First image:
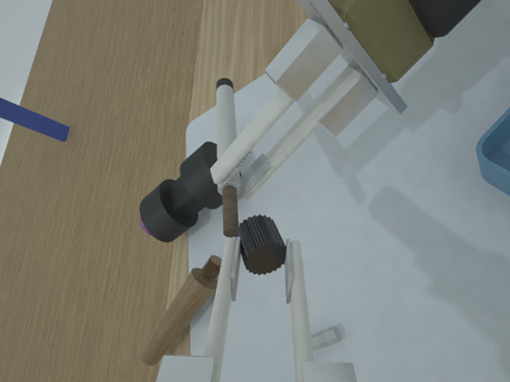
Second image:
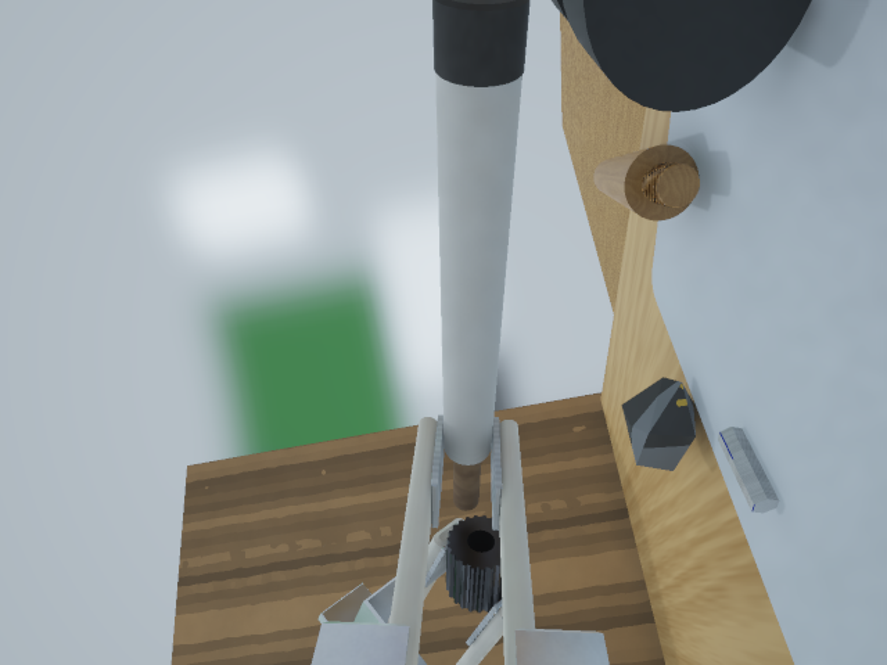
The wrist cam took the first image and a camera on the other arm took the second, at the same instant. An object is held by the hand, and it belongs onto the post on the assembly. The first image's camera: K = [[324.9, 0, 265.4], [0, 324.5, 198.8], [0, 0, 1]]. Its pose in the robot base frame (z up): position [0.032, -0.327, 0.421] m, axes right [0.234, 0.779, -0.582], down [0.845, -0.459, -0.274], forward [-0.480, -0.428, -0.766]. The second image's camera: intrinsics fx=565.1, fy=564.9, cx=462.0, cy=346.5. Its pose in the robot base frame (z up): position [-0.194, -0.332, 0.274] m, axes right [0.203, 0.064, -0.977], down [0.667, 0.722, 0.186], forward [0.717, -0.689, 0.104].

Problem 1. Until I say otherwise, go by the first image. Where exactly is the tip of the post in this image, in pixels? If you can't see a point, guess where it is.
(231,233)
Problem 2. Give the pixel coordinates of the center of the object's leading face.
(255,230)
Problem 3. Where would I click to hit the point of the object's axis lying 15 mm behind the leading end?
(264,252)
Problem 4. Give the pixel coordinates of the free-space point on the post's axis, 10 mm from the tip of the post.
(232,250)
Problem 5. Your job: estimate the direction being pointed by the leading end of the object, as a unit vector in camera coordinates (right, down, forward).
[-0.29, -0.59, 0.75]
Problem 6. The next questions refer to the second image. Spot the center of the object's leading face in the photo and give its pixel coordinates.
(481,541)
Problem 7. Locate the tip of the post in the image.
(466,498)
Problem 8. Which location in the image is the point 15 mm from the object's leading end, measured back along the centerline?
(478,574)
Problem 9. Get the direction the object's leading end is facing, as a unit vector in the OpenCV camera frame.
[0.03, -0.87, -0.50]
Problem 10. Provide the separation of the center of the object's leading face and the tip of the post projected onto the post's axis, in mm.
3.0 mm
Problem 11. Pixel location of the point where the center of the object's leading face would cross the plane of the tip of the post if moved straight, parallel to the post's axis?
(481,536)
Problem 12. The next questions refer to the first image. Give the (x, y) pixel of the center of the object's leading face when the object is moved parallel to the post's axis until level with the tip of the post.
(254,225)
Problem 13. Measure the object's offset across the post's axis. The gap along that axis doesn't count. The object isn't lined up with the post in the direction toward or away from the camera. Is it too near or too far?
Too near
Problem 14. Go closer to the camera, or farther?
Farther.
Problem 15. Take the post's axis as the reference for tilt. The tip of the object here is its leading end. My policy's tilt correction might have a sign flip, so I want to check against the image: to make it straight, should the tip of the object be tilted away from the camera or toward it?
The tip should be tilted toward the camera.
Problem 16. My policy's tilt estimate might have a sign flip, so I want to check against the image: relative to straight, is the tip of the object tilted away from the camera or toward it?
The tip is tilted away from the camera.
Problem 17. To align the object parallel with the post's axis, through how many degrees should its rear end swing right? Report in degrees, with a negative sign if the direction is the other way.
-11
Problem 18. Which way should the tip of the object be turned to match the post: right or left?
Right
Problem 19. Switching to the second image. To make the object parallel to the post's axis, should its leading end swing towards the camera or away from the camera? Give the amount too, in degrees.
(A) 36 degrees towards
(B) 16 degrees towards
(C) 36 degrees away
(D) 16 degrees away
B
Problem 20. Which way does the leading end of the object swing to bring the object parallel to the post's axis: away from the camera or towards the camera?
Towards
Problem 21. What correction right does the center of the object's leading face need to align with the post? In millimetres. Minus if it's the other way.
-5.3
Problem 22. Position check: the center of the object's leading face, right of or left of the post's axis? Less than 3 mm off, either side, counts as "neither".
Right
